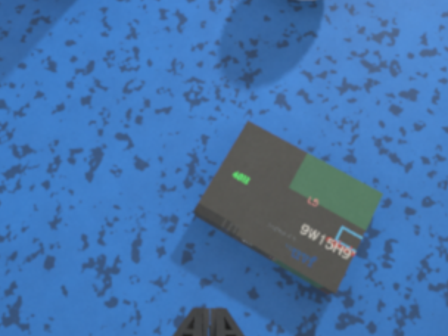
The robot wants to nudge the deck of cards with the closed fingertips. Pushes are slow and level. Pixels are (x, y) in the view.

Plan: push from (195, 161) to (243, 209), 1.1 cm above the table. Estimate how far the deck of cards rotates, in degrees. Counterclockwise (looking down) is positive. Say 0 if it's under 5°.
26
